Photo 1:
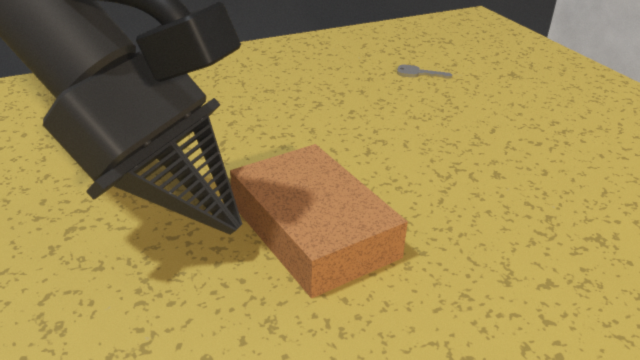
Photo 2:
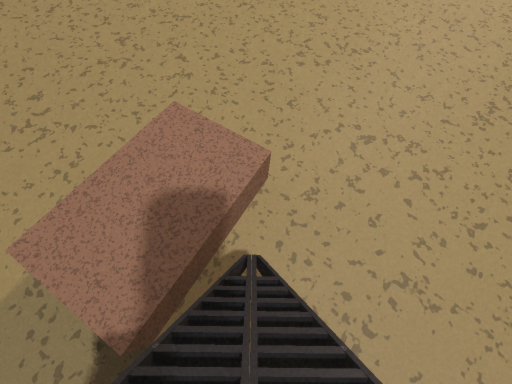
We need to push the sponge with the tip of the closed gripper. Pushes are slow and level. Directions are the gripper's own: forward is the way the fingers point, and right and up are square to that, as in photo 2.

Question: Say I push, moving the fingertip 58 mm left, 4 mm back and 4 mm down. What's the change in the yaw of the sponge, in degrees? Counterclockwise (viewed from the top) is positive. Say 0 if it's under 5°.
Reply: -28
